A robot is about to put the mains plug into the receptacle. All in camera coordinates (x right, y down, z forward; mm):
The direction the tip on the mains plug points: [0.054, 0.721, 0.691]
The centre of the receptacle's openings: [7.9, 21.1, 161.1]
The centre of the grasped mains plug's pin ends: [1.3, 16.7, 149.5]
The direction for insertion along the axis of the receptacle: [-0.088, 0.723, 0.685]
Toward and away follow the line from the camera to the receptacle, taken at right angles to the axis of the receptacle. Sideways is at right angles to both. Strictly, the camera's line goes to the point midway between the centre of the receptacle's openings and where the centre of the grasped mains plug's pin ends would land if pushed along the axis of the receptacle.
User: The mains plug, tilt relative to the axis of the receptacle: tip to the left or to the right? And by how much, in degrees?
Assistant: 8° right
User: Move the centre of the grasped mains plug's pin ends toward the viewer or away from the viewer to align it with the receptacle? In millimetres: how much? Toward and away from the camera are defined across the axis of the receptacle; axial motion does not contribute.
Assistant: 6.4 mm away
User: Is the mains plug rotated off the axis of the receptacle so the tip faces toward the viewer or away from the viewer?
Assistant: away
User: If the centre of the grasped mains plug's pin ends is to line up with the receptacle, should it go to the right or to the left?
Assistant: right
